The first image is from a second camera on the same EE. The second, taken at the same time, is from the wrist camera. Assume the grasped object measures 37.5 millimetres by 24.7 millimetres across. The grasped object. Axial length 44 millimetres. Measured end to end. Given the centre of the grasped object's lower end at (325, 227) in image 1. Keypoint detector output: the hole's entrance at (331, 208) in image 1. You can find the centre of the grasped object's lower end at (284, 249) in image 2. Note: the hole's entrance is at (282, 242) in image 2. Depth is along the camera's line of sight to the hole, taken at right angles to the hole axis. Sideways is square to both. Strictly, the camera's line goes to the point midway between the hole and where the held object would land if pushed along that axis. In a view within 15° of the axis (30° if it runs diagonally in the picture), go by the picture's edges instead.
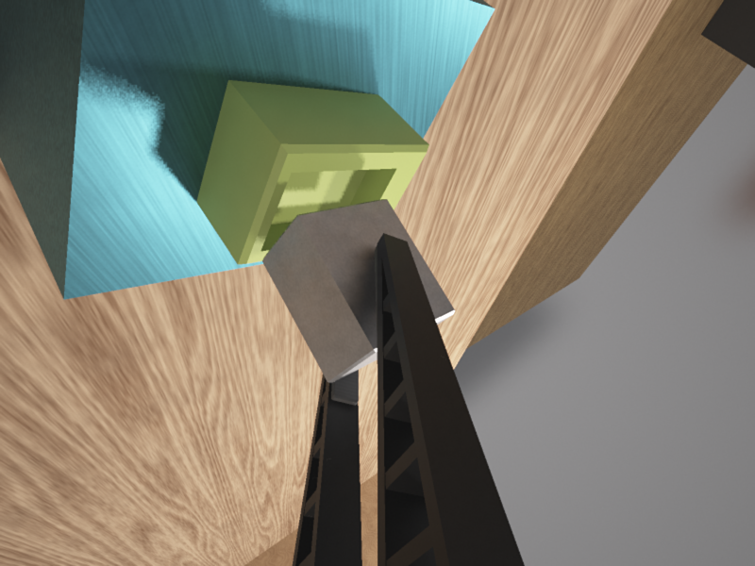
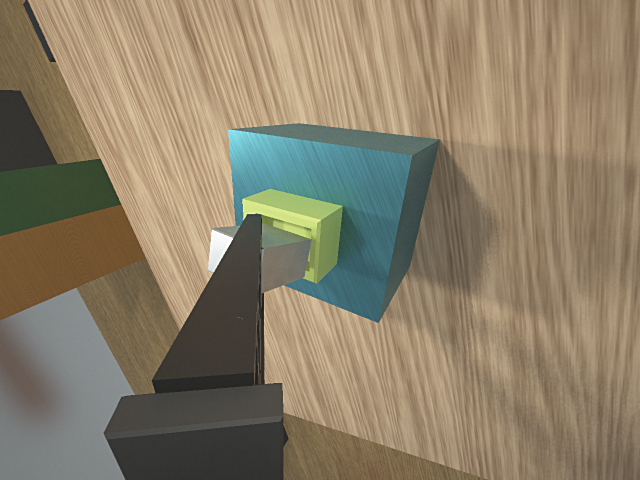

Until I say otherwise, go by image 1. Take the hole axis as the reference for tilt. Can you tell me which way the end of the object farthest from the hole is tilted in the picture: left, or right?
Left

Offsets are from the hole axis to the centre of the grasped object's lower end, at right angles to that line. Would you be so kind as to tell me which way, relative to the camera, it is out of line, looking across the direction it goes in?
Toward the camera

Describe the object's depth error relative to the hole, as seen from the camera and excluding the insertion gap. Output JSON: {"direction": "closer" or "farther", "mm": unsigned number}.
{"direction": "closer", "mm": 6}

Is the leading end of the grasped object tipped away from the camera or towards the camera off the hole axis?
Towards

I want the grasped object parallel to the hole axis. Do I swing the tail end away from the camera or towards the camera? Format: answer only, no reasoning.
Towards
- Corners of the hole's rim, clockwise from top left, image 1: (291, 172), (397, 168), (360, 235), (260, 251)
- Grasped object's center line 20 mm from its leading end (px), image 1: (355, 280)
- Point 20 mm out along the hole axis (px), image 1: (364, 249)
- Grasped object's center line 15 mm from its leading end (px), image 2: (269, 252)
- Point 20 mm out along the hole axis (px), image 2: (263, 253)
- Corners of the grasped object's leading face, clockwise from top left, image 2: (266, 224), (311, 240), (304, 275), (261, 257)
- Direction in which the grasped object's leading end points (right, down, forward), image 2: [0.52, -0.12, 0.85]
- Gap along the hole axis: 8 mm
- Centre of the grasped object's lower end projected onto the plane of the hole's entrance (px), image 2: (291, 244)
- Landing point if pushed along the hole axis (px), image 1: (312, 211)
